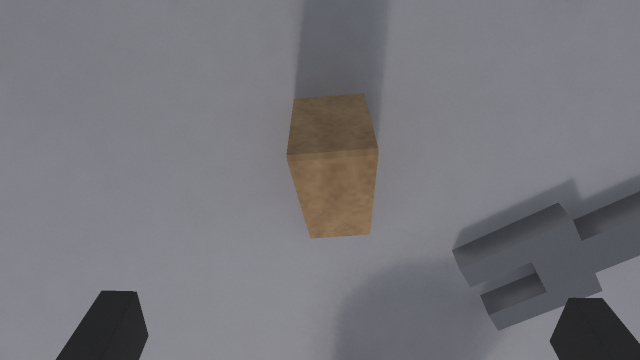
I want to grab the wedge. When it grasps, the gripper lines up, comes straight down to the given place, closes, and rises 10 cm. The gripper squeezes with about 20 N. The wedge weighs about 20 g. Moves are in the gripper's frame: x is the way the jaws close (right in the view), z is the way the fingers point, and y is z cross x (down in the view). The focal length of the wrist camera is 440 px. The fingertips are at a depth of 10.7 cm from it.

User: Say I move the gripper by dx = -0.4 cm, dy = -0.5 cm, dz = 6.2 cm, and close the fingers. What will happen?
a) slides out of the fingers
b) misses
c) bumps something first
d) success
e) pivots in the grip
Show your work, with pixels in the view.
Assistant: Open fingertips: (188, 167) and (470, 172)
Their height above the table: 0.8 cm
Way in: clear.
The fingers overlap it by 2.4 cm from their tips.
Width at the pads: 2.5 cm
Once gripped, the pads press on it head-on.
Weight: about 20 g
Center of mass: (334, 169), 0.4 cm horizontally from the middle of where it's gripped
The pads can hold that.
Answer: d
